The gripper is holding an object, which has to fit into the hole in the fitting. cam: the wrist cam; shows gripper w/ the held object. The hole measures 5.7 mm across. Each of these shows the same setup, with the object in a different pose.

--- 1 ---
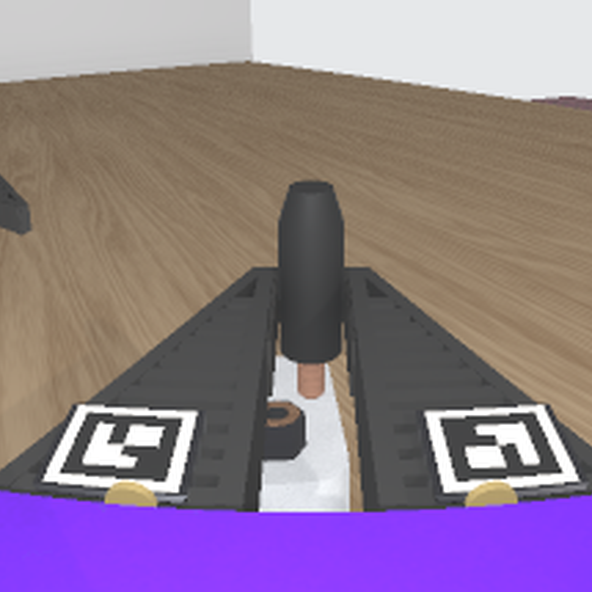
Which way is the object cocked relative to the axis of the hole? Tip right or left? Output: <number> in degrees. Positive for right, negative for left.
-2
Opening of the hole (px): (275, 413)

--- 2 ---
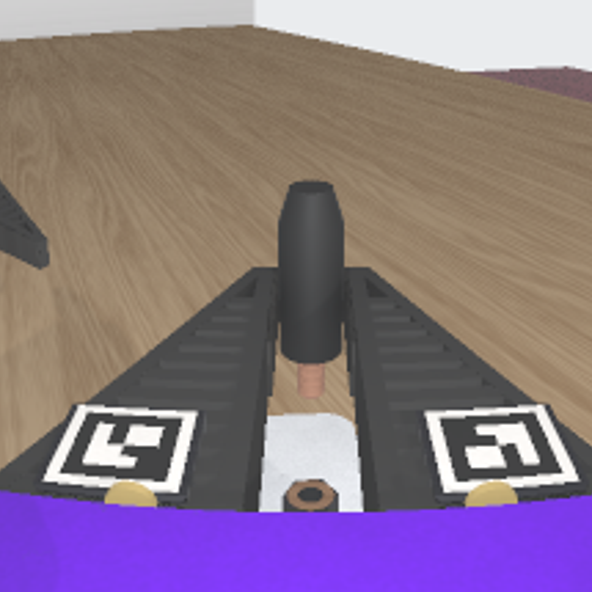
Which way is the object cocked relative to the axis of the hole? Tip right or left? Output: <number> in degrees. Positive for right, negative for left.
0
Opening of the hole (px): (310, 494)

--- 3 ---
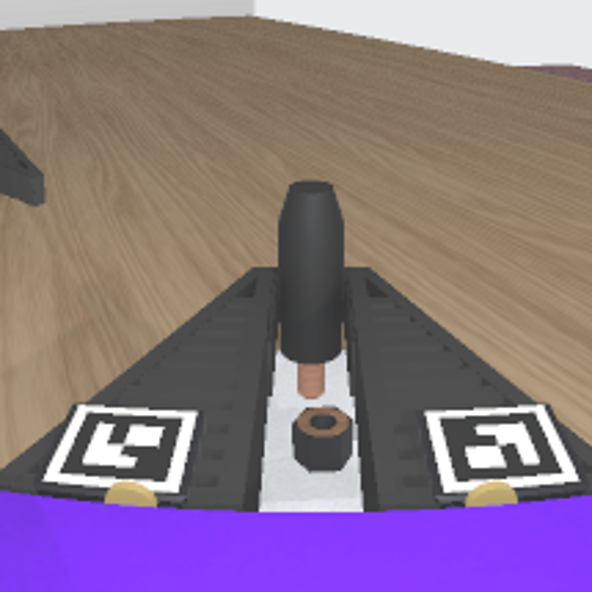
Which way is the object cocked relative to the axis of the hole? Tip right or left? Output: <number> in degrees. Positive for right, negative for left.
0
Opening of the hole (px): (323, 421)

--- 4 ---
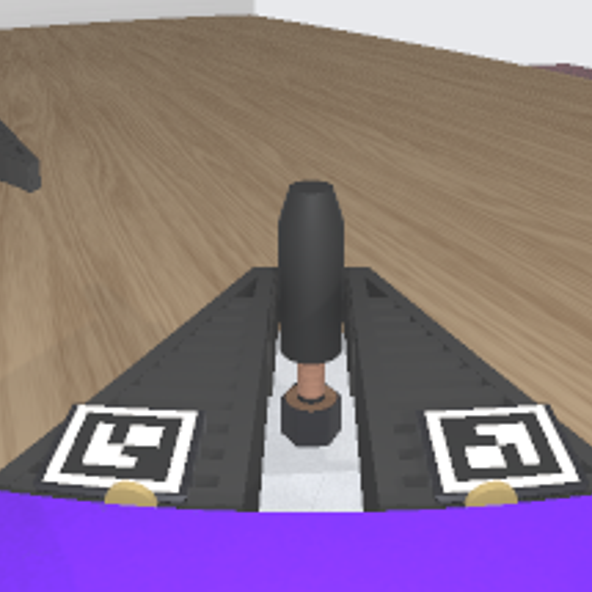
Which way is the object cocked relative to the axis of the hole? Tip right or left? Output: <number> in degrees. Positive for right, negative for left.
0
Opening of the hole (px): (311, 396)

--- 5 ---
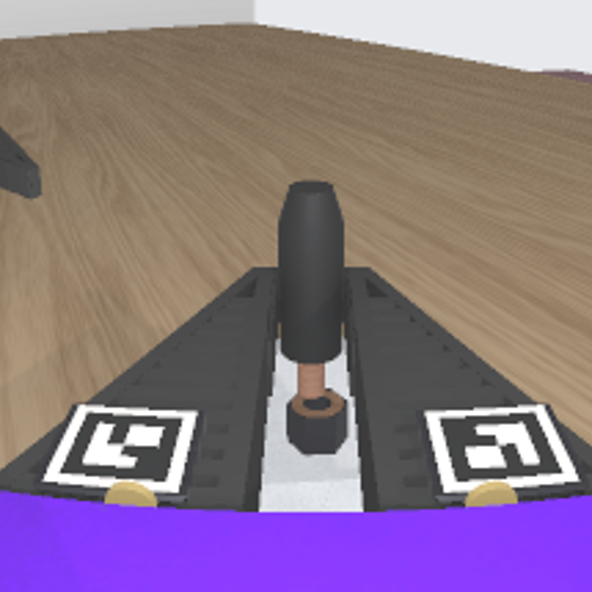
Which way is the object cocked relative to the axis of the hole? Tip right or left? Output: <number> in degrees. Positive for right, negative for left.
0
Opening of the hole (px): (317, 403)

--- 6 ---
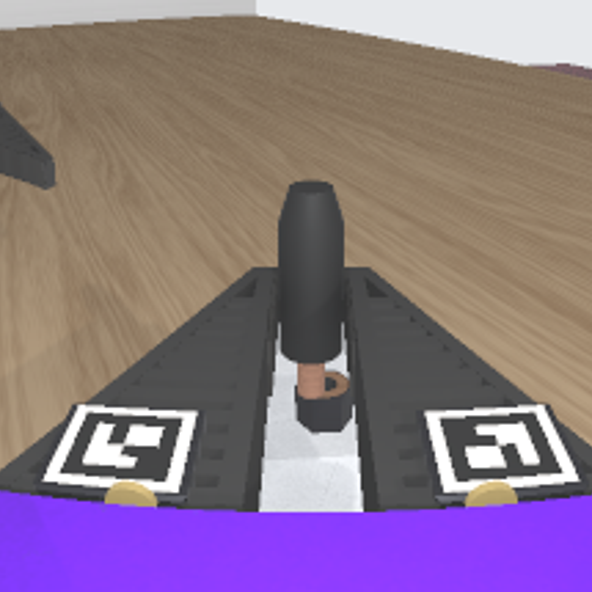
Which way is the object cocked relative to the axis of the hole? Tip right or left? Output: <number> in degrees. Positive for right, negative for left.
0
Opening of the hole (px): (324, 383)

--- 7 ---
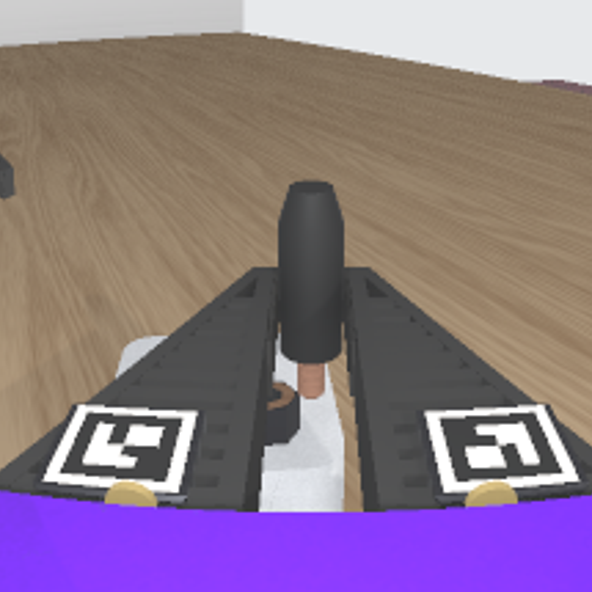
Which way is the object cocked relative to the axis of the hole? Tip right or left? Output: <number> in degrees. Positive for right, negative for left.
0
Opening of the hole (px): (268, 394)

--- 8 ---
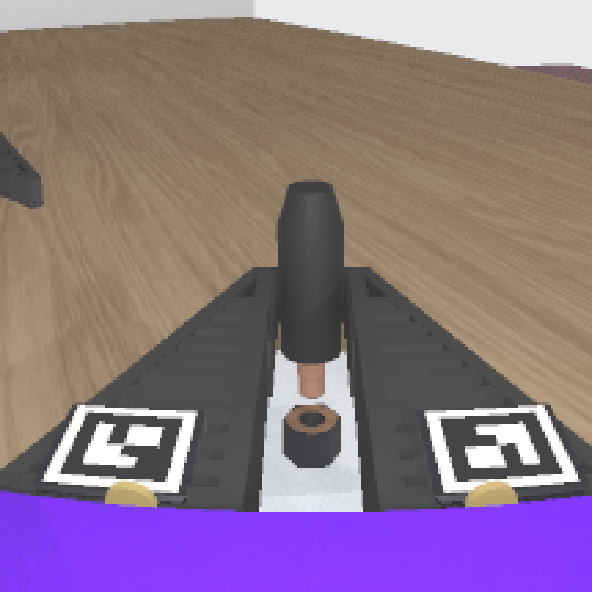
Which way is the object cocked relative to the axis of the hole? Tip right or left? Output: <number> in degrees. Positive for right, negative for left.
0
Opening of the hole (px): (311, 418)
